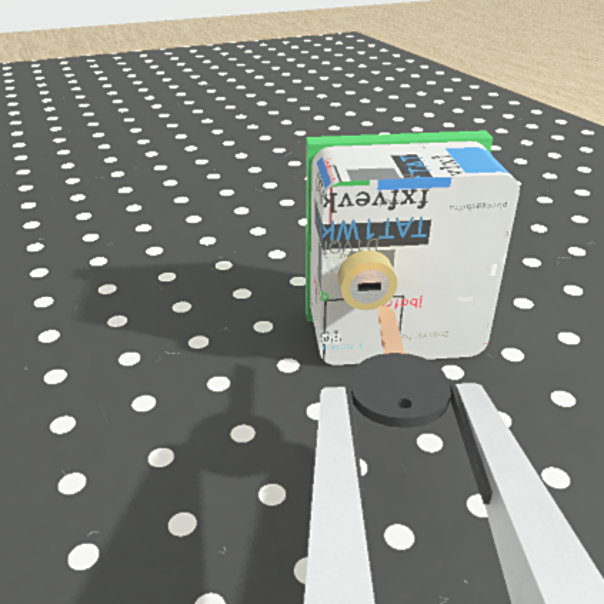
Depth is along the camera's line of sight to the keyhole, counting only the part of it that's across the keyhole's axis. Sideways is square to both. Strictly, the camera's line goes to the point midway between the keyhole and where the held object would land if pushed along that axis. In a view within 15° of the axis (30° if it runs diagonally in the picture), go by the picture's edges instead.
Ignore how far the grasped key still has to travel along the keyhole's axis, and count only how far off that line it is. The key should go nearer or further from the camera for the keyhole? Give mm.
Nearer, 5.2 mm.
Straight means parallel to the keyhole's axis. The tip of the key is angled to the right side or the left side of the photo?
It is angled to the right side.
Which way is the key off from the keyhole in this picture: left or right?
right
